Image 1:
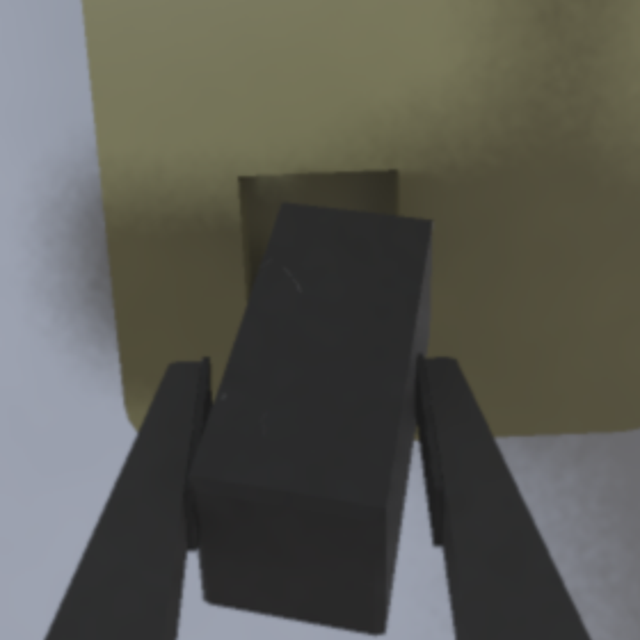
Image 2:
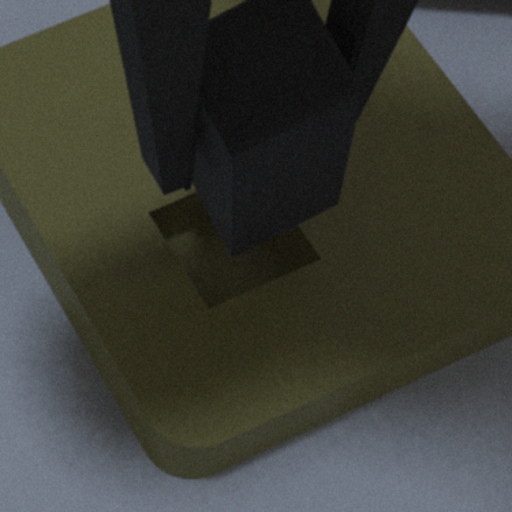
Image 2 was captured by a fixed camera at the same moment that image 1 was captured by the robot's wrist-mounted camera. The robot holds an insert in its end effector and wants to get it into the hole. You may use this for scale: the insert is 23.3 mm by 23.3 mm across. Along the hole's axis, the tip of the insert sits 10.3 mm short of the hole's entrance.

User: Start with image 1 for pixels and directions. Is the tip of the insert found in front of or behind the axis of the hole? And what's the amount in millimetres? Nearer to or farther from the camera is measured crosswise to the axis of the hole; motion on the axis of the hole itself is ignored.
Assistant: 3 mm in front
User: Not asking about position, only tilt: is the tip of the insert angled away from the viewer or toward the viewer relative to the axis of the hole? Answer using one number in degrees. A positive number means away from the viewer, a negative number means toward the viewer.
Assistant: -10
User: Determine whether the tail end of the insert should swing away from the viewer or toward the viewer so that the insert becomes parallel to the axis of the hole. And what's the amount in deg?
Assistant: 10 deg toward
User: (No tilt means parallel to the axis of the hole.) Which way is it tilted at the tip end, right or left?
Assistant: right
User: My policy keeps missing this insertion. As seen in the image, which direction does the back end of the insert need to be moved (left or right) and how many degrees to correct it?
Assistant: Right, 13 degrees
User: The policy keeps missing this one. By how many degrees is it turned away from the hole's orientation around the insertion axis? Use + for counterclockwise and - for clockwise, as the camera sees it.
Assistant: -2°
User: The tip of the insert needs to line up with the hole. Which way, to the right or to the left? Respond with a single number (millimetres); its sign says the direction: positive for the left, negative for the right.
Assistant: 6
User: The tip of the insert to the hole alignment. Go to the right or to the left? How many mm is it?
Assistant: 6 mm left
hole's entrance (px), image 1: x=321, y=243
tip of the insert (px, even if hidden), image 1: x=358, y=263
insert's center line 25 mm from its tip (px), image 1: x=328, y=392
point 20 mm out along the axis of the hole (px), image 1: x=323, y=317
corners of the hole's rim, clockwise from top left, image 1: x=237, y=176, x=398, y=169, x=401, y=307, x=247, y=314
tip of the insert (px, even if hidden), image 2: x=258, y=184
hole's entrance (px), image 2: x=233, y=235
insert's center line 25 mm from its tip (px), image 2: x=261, y=130
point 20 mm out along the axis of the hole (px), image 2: x=245, y=174
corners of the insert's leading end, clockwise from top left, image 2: x=188, y=164, x=281, y=116, x=330, y=204, x=234, y=252
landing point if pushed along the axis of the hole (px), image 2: x=252, y=215
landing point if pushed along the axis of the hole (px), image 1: x=355, y=227
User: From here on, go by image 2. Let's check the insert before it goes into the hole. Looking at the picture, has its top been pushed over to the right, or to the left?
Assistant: Left
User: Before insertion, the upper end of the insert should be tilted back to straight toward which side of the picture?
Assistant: Right
